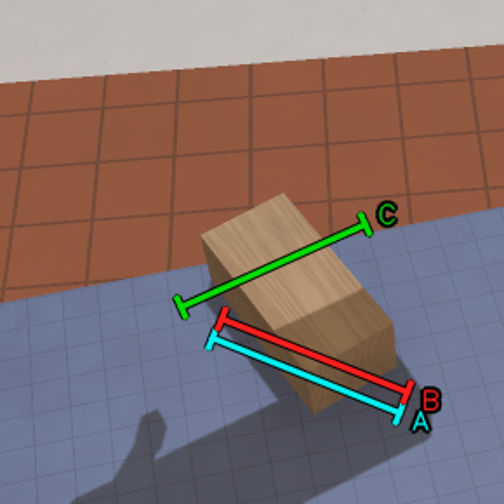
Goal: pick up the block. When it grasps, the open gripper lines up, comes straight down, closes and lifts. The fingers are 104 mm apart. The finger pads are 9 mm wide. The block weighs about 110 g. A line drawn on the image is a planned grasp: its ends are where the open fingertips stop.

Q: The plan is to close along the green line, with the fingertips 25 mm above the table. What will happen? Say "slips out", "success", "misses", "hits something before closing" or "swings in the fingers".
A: success
